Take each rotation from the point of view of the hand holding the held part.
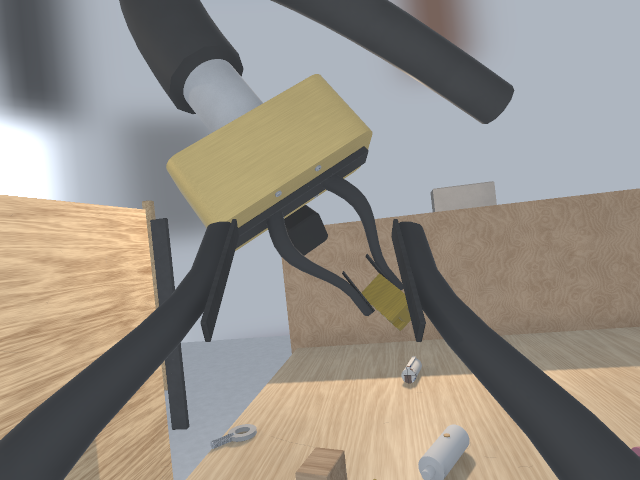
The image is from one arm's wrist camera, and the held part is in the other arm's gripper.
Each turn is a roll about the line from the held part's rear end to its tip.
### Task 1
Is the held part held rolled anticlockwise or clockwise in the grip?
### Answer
Clockwise
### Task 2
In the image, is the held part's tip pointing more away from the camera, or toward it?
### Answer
Toward
